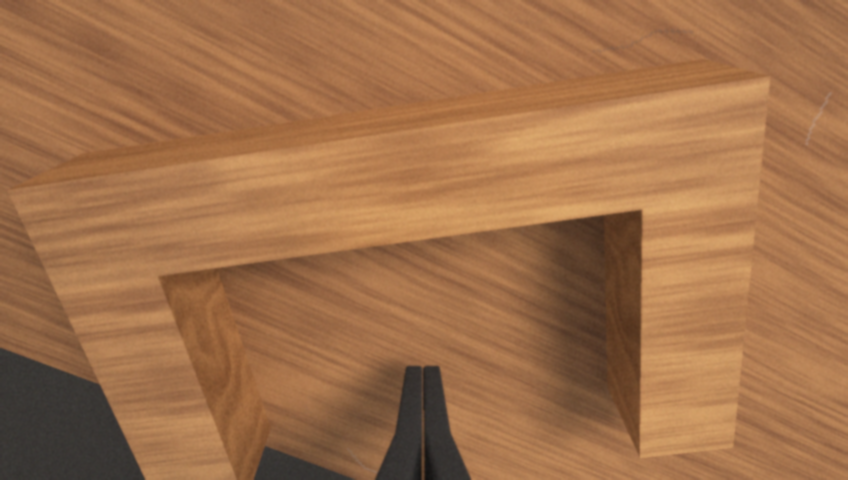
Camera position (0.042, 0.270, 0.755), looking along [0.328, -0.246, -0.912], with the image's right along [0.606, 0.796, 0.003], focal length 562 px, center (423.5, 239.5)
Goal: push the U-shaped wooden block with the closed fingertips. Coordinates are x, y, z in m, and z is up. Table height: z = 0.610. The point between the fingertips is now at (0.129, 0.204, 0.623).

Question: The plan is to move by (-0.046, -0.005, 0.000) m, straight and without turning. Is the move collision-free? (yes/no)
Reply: yes
